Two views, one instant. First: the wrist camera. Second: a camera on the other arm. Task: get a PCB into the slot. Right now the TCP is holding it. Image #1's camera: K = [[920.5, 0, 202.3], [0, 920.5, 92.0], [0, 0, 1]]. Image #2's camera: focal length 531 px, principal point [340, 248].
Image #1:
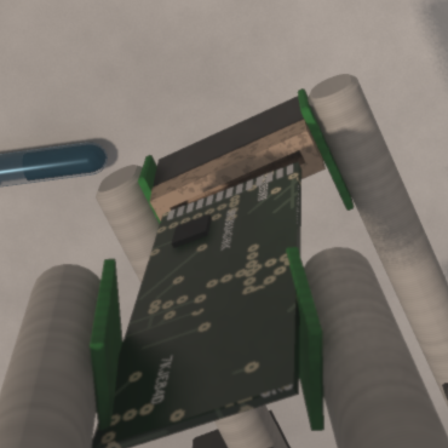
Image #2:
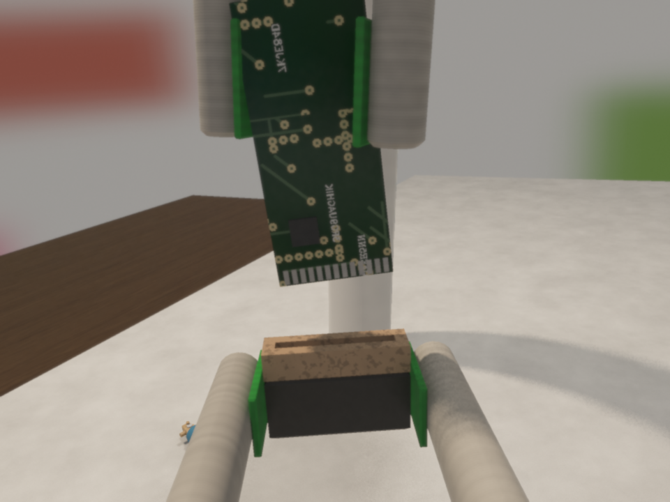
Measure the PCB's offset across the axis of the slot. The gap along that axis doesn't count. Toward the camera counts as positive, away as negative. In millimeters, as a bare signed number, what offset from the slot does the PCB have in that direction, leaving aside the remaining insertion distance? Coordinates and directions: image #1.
5.1

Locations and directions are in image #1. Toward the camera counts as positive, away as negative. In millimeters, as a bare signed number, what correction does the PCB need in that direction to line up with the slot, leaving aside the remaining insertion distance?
-5.1

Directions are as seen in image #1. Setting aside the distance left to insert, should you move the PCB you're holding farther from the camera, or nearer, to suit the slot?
Farther

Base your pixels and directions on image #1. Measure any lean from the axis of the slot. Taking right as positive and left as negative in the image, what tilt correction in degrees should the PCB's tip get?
-4°

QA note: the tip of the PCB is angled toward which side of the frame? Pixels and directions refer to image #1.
Right

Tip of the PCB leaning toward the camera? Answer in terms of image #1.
Yes

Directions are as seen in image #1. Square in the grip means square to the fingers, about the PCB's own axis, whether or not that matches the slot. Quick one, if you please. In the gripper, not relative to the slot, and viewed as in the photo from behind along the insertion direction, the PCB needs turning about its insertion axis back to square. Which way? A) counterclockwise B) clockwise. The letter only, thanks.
B

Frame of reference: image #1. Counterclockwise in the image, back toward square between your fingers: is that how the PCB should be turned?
No

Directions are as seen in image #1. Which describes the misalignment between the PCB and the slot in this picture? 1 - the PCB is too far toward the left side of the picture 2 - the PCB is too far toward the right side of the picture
1

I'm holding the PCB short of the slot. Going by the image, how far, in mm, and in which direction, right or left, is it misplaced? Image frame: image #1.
1.1 mm, left
